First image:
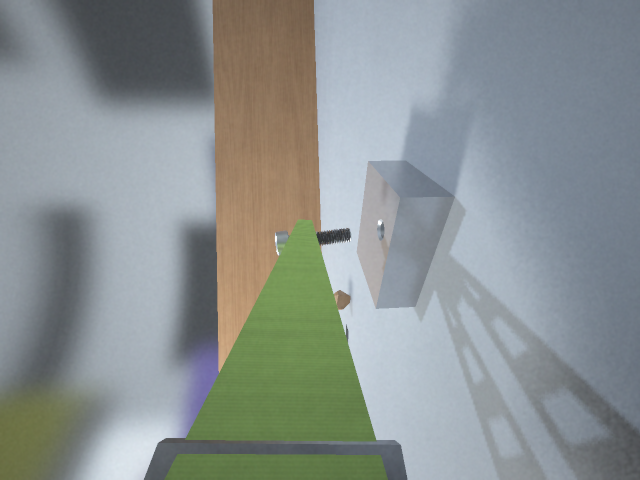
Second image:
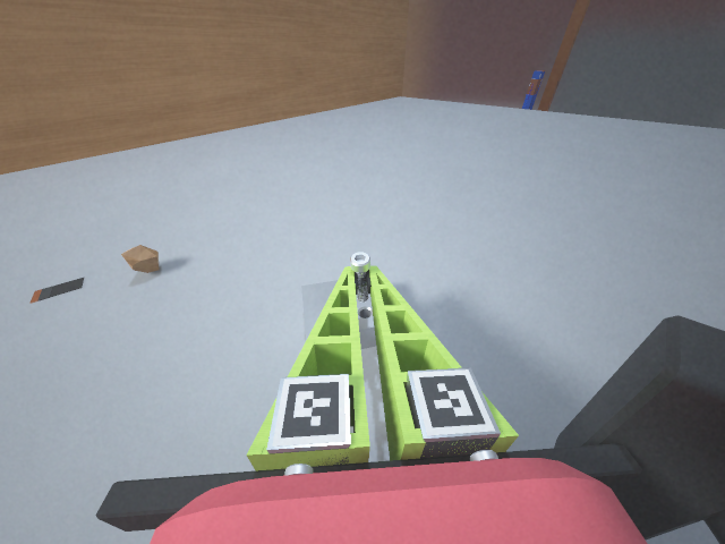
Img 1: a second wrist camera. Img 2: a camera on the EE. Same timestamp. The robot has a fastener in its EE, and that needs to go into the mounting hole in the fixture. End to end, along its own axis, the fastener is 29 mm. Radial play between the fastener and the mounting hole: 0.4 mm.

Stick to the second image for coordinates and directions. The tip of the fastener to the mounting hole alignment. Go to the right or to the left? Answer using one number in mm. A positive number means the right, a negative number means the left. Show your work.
Tip at (363, 298), mounting hole at (365, 312)
Gap along the axis ≈ 12.4 mm
Pushed straight in, it lands at (363, 313)
Its miss has a component of 2.2 px to the left
Scale that way ≈ 1.79 px/mm
Offset = 2.2 / 1.79 = 1.2 mm
Final answer: +1.2

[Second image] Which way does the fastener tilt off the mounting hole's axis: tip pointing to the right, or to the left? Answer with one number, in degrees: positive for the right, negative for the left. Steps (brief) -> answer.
Tip at (363, 298)
20 mm back along its center line: (361, 271)
If it were straight, that would be at (362, 268)
The difference has a component of 1.6 px to the left
At about 2.11 px/mm, that's 1.6 / 2.11 = 0.8 mm
Its rear end leans asin(0.8 / 20) = 2° that way, so its tip points to the right
Final answer: +2

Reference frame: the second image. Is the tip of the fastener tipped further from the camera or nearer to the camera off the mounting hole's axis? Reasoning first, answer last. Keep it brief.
If it were straight, the fastener would be seen about 44° from end-on
It's seen about 39° from end-on
Its rear end leans 44 - 39 = 5° nearer to the camera, so its tip points further from the camera
Final answer: Further
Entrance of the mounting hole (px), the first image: (380, 229)
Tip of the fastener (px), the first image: (349, 234)
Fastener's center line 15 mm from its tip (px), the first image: (311, 239)
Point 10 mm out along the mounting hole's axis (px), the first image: (355, 230)
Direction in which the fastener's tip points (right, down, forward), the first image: [0.99, -0.12, 0.10]
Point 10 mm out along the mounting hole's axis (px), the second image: (365, 299)
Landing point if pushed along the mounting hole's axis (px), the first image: (380, 233)

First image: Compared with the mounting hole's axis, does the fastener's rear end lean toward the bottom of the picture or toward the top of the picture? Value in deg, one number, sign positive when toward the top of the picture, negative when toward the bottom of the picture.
-5

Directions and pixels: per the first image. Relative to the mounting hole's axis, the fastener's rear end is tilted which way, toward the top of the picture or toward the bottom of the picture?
Down
